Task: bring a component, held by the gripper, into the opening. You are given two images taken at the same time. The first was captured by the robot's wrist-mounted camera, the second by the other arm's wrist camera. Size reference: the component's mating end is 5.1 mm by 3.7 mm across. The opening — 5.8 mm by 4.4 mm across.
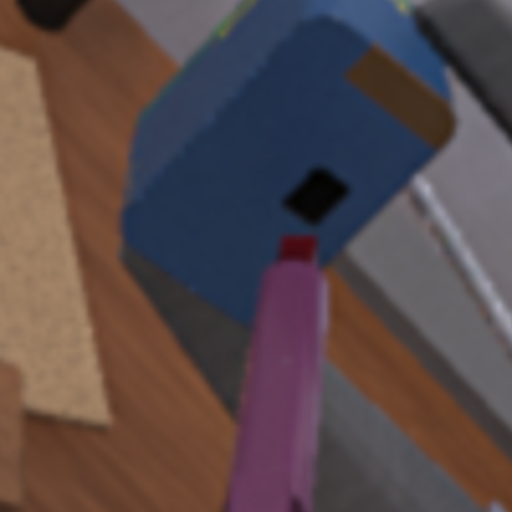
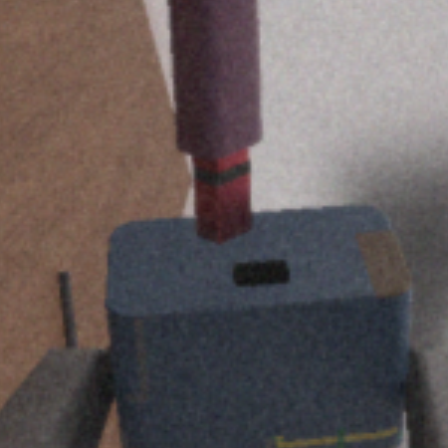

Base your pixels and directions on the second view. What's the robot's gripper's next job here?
Swing the component's rear end 6° toward the camera, pivoting on its tip. Turn it 42° clockwise, as seen from its rear end. Move the component 4 mm right and 1 mm away from the camera. Then guide it straight in.
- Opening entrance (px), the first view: [316, 196]
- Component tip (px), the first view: [299, 257]
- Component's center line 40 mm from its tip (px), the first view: [271, 483]
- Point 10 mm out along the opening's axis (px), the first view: [319, 245]
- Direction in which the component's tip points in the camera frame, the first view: [-0.03, -0.41, 0.91]
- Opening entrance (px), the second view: [261, 273]
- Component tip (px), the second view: [224, 232]
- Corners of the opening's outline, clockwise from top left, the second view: [233, 264], [285, 259], [289, 282], [236, 286]
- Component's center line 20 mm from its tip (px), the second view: [216, 47]
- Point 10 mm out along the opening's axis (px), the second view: [259, 193]
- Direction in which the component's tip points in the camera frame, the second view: [-0.01, 0.93, 0.36]
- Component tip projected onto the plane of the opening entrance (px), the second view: [226, 280]
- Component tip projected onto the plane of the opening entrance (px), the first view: [298, 227]
